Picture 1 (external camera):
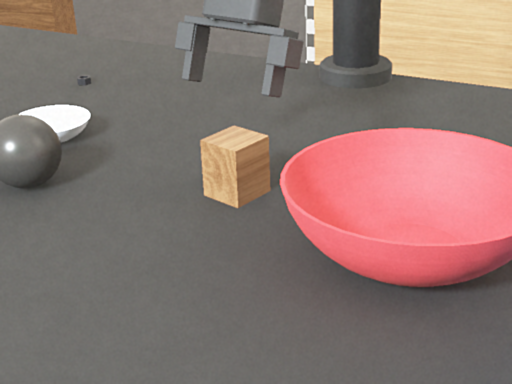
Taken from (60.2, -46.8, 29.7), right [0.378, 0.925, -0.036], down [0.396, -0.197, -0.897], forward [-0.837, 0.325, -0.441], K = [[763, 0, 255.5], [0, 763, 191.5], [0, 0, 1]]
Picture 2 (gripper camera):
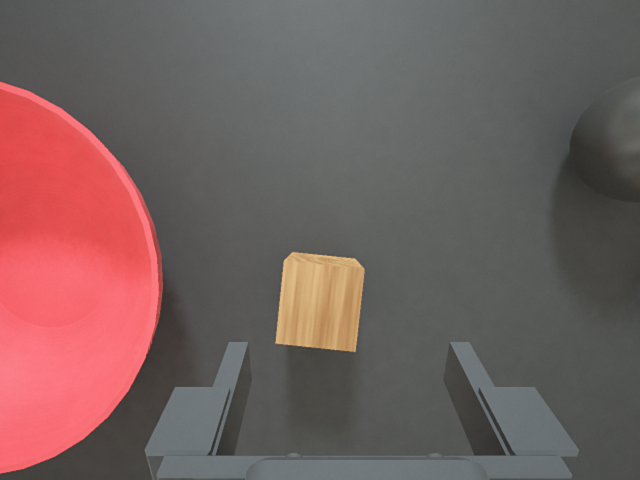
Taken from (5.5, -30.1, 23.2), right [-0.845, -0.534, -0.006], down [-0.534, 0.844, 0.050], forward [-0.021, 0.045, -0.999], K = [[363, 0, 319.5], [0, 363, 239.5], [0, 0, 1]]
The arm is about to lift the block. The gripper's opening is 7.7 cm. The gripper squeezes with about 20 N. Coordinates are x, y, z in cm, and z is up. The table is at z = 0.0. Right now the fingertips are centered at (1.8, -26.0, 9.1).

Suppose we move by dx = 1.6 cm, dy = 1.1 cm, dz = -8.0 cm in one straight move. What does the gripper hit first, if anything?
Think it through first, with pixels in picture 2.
Path of the gripper's tip: (347, 359) to (306, 311)
Height above the table: 9.1 cm to 1.1 cm
Nothing is in the way.
Answer: Nothing
